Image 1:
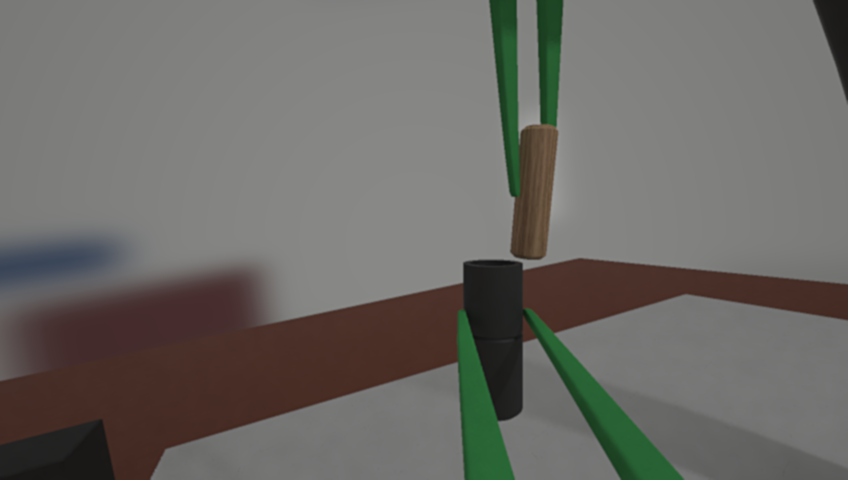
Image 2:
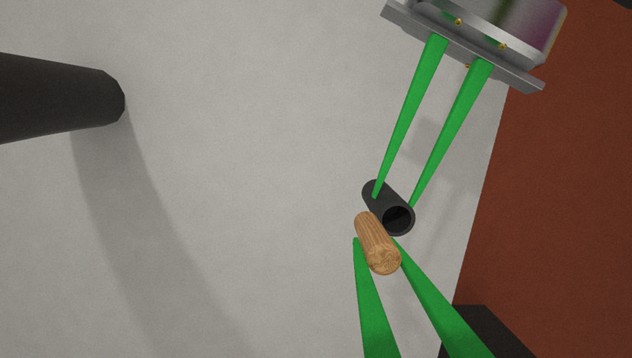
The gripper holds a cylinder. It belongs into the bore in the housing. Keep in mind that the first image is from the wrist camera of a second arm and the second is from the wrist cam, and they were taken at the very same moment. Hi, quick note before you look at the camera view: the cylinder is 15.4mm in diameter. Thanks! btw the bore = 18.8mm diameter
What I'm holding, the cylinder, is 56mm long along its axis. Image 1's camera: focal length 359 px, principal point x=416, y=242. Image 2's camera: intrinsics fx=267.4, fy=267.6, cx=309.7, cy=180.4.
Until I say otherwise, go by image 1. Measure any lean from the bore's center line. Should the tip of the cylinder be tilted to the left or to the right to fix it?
The tip should be tilted to the right.
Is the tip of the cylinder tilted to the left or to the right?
The tip is tilted to the left.
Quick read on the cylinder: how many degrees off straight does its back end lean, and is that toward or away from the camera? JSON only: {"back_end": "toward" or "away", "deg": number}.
{"back_end": "toward", "deg": 2}
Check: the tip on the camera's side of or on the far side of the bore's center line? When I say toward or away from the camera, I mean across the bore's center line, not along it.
far side
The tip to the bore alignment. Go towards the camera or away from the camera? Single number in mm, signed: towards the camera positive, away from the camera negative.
14.2
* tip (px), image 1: x=527, y=257
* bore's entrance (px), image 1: x=492, y=262
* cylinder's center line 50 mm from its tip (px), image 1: x=538, y=141
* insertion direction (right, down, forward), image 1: [0.02, 1.00, 0.07]
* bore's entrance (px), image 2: x=396, y=219
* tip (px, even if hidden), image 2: x=365, y=221
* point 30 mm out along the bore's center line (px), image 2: x=413, y=240
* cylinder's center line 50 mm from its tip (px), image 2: x=382, y=255
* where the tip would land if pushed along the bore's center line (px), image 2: x=365, y=221
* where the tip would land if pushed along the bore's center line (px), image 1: x=527, y=259
